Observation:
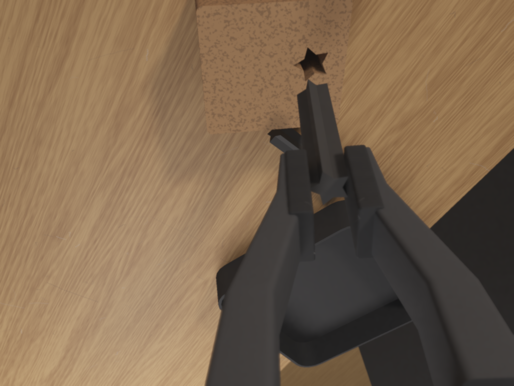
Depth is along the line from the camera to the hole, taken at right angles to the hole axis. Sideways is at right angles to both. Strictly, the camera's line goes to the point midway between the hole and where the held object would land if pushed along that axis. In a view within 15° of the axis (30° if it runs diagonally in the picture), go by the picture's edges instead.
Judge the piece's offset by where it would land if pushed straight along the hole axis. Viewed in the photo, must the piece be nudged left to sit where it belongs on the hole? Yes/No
No
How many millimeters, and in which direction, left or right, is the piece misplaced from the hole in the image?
6 mm, left
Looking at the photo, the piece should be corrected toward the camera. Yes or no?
Yes
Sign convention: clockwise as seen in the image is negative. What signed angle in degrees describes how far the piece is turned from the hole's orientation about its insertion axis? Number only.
5
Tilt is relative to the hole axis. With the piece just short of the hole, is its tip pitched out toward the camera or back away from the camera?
Back away from the camera
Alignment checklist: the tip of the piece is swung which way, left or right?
right
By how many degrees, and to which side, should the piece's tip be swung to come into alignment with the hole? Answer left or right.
7 degrees, left
